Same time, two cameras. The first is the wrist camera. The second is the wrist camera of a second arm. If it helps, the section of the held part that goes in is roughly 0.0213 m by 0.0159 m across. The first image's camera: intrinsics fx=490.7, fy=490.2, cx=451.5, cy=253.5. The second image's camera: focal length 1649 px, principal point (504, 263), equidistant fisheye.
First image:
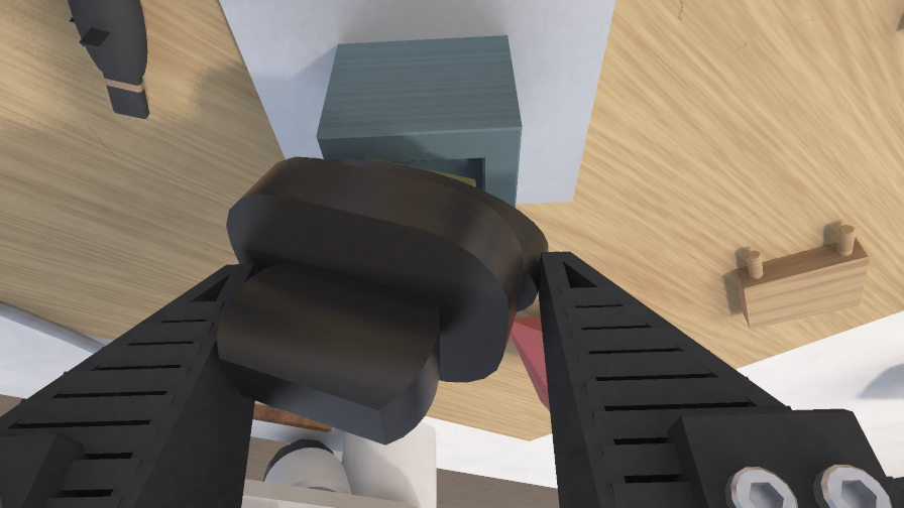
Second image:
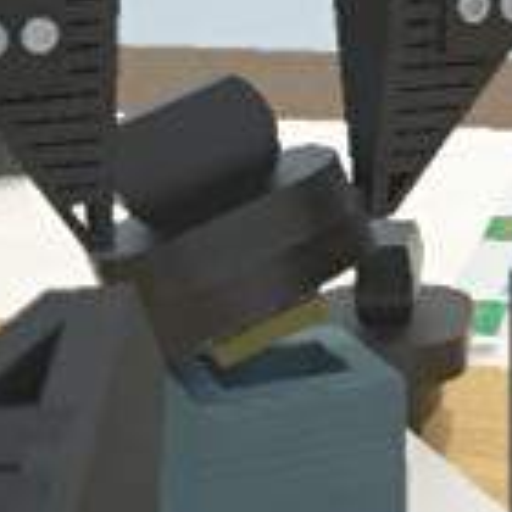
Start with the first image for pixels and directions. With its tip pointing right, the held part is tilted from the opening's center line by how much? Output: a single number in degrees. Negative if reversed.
+20
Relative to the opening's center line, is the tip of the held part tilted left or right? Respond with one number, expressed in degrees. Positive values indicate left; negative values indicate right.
-20
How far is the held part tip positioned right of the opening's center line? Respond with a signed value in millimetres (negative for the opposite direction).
-0.6
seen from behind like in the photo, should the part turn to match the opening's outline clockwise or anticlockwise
anticlockwise
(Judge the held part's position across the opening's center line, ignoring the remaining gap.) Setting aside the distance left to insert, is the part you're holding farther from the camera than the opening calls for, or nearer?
Nearer
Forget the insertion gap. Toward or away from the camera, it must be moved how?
Away from the camera
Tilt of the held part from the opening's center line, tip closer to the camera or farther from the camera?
Farther
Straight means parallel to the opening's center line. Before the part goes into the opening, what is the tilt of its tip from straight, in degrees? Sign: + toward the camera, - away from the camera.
-6°
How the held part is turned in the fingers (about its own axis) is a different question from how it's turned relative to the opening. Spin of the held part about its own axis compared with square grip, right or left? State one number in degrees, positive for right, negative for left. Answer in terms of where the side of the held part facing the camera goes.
+4
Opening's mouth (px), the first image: (426, 195)
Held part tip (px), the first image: (423, 200)
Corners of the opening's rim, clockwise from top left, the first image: (362, 165), (482, 159), (482, 220), (377, 225)
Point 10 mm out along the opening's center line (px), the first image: (425, 232)
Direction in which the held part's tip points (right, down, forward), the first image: [0.31, -0.67, 0.67]
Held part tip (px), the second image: (264, 334)
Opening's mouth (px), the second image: (272, 363)
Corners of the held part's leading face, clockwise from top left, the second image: (204, 351), (303, 303), (327, 317), (224, 367)
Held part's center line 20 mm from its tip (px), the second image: (221, 232)
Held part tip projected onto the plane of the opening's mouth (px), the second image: (265, 357)
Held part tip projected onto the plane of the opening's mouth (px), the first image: (423, 184)
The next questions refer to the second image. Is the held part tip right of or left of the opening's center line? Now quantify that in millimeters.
1.2 mm left
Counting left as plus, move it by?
-1.2 mm
